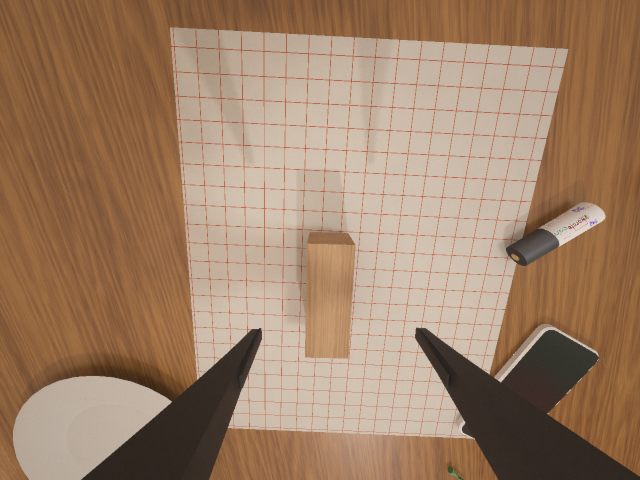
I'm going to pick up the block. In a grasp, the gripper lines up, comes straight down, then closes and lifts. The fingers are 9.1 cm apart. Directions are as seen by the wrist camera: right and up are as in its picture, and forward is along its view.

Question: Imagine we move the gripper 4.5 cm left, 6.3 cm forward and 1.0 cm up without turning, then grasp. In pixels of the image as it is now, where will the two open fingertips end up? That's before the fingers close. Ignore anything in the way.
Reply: (228, 292) and (333, 292)

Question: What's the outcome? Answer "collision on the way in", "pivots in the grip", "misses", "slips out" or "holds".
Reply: collision on the way in
